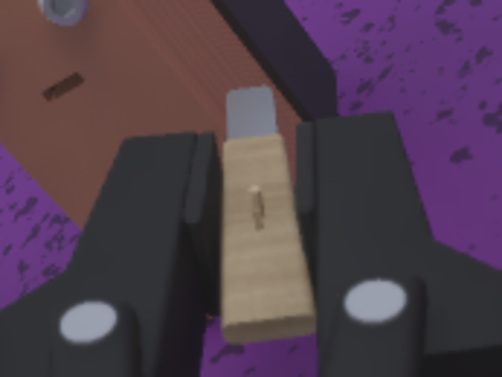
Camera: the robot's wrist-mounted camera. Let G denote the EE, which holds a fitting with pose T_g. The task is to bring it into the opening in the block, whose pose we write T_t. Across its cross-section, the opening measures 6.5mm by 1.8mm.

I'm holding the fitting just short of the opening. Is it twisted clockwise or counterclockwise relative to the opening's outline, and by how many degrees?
Clockwise, 26 degrees.
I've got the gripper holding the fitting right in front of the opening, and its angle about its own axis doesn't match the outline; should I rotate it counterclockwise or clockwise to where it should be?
Rotate it 26° counterclockwise.
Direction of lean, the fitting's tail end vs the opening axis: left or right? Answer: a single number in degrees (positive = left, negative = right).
-3
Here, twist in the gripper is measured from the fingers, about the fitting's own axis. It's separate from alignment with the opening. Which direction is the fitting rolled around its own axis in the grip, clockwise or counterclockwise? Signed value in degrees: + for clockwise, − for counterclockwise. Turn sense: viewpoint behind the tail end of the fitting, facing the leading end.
2
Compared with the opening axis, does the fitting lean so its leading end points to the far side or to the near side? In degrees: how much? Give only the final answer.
Far side, 6°
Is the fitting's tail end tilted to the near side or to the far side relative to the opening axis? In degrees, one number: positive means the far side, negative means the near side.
-6
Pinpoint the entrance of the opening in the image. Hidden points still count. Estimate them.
x=63, y=87
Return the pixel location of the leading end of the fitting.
x=249, y=91
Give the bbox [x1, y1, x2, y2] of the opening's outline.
[42, 72, 84, 101]
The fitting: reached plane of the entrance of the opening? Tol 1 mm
Yes
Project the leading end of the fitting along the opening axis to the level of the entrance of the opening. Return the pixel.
x=249, y=89
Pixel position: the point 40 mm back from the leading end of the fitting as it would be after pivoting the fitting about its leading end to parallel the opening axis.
x=236, y=319
